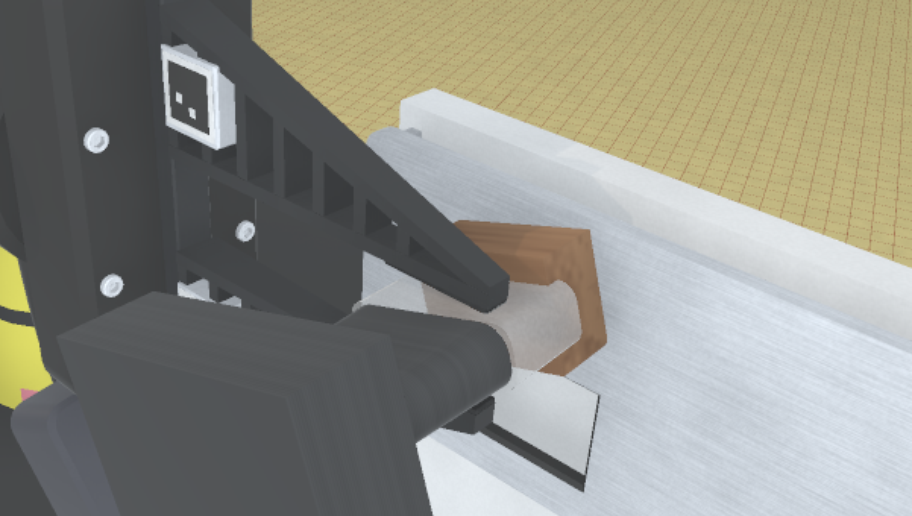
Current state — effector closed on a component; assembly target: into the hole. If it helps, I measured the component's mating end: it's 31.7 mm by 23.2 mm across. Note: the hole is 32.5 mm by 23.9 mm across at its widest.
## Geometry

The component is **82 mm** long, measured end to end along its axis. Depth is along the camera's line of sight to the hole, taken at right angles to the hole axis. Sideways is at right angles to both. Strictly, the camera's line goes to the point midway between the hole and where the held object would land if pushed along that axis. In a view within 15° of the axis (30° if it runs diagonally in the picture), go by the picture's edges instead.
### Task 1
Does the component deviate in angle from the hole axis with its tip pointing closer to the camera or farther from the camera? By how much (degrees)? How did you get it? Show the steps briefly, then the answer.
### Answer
If it were straight, the component would be seen about 44° from end-on
It's seen about 45° from end-on
Its back end leans 45 - 44 = 1° farther from the camera, so its tip points closer to the camera
Answer: 1° closer
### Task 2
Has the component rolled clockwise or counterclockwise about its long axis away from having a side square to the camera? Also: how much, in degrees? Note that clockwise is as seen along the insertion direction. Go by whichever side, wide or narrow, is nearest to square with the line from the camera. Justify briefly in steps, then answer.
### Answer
Across its tip, its midline runs from (525, 224) to (544, 327)
Square to the camera, that would run from (504, 230) to (565, 324)
So it's rolled about 30° clockwise
Answer: 30° clockwise
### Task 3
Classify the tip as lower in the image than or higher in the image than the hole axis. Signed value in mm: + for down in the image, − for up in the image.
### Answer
-20.8
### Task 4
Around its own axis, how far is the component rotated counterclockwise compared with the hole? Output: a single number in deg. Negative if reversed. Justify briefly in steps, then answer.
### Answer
Across its tip, its midline runs from (525, 224) to (544, 327)
Matched to the hole, that would run from (540, 228) to (530, 323)
So it's rolled about 18° counterclockwise
Answer: 18
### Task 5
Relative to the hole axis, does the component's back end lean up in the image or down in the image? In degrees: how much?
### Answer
1° down
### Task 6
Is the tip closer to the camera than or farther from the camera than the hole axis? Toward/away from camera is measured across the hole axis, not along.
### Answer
Closer
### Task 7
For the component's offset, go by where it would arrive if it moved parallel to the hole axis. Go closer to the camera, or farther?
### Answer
Farther.
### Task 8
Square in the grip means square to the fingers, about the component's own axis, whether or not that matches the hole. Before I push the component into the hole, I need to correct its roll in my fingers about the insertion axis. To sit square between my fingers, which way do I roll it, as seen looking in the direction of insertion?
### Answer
Clockwise
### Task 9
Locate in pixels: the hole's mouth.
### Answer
(524, 408)
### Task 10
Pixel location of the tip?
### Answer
(535, 277)
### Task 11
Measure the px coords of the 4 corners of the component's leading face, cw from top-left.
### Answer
(467, 220), (589, 229), (607, 337), (487, 318)
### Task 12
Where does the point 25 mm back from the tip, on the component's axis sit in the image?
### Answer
(452, 329)
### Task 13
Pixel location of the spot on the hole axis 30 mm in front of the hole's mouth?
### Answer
(431, 477)
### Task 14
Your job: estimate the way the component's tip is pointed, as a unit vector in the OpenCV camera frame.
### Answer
[0.65, -0.38, 0.65]
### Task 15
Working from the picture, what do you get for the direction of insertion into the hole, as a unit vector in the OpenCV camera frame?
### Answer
[0.65, -0.36, 0.67]
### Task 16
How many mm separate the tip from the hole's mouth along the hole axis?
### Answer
0.5 mm
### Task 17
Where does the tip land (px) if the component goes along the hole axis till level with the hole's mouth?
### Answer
(536, 276)
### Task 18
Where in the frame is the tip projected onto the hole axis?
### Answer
(522, 409)
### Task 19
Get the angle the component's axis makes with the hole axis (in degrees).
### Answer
1
